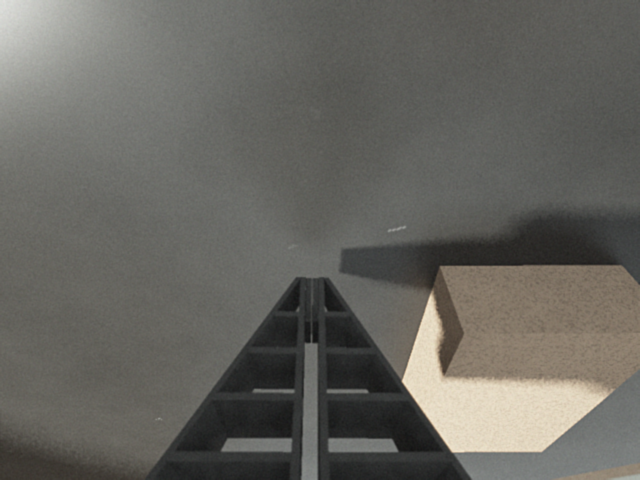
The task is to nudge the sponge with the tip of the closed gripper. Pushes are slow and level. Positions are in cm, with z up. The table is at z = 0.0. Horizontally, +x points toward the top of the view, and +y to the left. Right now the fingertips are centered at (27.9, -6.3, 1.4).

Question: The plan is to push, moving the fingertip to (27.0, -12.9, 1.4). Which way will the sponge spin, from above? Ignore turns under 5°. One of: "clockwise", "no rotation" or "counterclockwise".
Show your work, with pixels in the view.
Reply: The push goes from (312, 289) to (498, 303).
In the view, it goes mostly right.
The center of mass is at (498, 372).
The push's line passes above the center of mass.
Pushing right, above the center of mass, turns it clockwise.
Answer: clockwise

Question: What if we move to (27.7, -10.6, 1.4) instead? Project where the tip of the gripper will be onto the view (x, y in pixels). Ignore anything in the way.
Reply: (437, 291)

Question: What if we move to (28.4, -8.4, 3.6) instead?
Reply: (384, 335)

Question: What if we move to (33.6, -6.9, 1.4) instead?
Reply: (335, 126)

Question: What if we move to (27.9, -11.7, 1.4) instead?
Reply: (472, 288)
